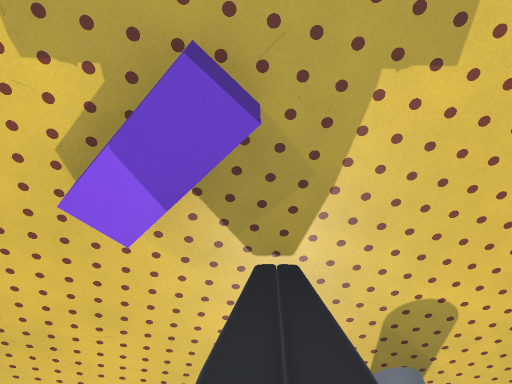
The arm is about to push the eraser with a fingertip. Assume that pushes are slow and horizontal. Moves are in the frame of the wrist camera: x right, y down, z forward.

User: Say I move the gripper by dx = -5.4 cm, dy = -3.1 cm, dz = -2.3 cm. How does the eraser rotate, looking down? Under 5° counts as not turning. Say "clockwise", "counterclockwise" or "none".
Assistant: clockwise

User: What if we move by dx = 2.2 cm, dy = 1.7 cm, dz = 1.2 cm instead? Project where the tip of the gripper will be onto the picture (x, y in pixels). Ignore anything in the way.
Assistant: (328, 306)
